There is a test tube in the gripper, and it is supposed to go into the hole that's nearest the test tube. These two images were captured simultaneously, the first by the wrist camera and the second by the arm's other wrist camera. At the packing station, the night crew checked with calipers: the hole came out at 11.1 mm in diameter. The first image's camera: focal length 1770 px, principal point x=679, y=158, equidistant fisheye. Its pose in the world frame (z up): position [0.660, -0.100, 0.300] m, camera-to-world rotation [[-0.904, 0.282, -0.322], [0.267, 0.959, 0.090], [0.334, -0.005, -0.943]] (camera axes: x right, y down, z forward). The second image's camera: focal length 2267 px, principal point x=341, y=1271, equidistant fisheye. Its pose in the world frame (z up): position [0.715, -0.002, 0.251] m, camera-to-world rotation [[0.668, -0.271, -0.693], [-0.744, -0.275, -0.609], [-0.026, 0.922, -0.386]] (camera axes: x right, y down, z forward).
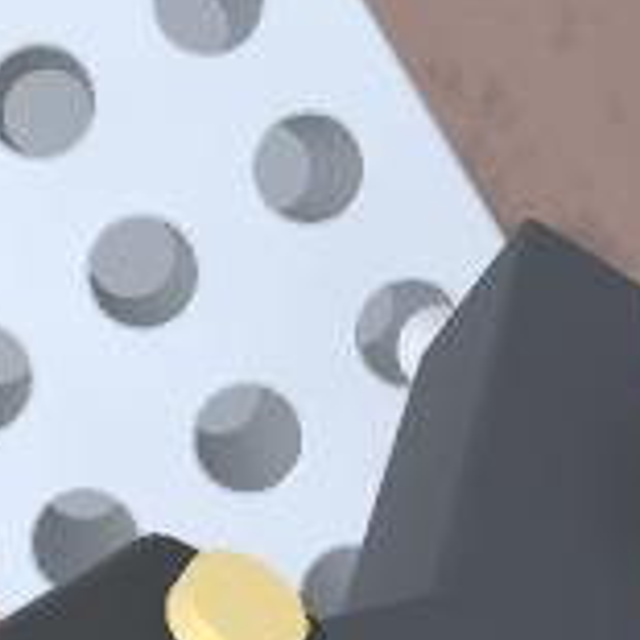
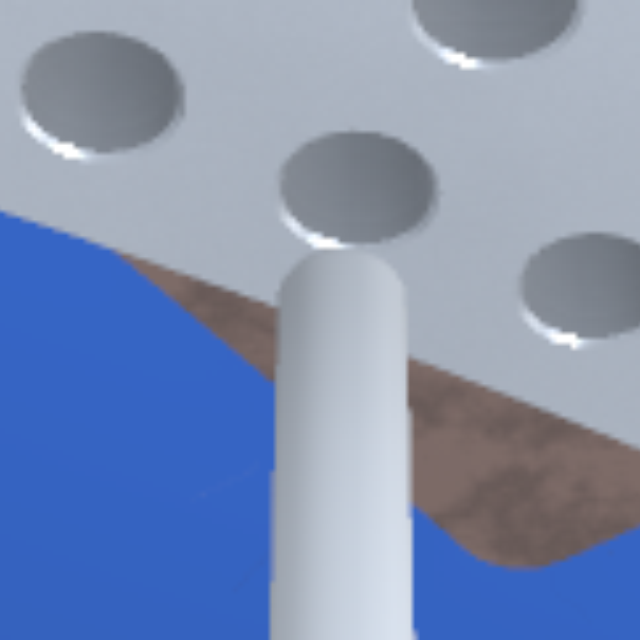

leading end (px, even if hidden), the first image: x=440, y=348
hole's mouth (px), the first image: x=412, y=334
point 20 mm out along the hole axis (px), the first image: x=453, y=354
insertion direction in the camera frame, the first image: [-0.33, 0.01, 0.94]
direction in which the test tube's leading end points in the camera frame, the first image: [-0.31, 0.02, 0.95]
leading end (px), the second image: x=341, y=289
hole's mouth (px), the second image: x=356, y=193
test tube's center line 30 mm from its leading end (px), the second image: x=341, y=614
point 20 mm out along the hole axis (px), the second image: x=350, y=381
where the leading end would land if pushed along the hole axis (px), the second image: x=345, y=193
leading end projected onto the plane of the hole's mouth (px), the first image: x=419, y=338

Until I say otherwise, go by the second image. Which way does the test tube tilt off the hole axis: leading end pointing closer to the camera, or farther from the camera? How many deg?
0 degrees

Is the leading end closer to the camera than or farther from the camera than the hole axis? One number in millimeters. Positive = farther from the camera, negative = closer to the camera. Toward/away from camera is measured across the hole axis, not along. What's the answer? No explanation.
0.0

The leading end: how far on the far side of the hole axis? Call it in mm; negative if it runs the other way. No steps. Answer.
0.0
